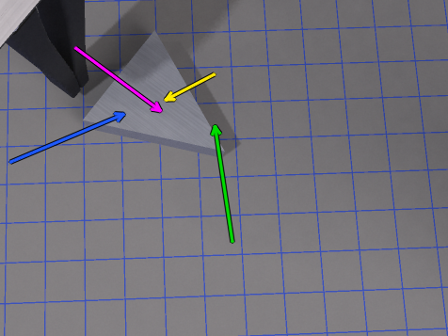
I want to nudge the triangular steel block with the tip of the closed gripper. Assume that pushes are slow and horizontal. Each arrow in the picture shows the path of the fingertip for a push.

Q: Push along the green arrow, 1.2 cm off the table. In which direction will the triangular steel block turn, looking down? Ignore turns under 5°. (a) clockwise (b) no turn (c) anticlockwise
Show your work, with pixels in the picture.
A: The push goes from [232, 241] to [215, 126].
In the picture, it goes mostly up.
The center of mass is at [154, 104].
The push's line passes right of the center of mass.
Pushing up, right of the center of mass, turns it counterclockwise.
Answer: c
